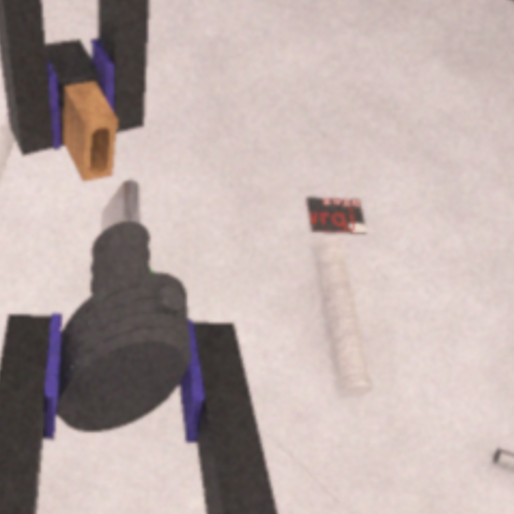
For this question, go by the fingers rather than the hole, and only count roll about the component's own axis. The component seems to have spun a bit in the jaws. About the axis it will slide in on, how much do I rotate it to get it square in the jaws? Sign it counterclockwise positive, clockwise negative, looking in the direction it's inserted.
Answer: 23°
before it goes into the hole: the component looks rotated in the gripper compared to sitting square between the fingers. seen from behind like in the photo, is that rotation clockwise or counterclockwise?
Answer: clockwise
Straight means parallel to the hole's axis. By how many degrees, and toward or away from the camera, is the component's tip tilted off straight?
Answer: 8 degrees, away from the camera.
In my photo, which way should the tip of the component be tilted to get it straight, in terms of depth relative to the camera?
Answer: Toward the camera
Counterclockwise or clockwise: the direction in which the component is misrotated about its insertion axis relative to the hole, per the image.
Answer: clockwise
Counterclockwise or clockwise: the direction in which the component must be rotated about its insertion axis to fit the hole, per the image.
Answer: counterclockwise
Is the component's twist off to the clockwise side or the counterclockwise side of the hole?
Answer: clockwise
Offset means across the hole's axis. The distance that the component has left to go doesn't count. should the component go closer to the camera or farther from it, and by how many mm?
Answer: closer to the camera, 2 mm
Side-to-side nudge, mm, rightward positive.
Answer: 1 mm
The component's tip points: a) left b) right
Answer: b
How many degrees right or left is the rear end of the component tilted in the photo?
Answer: 20° left.
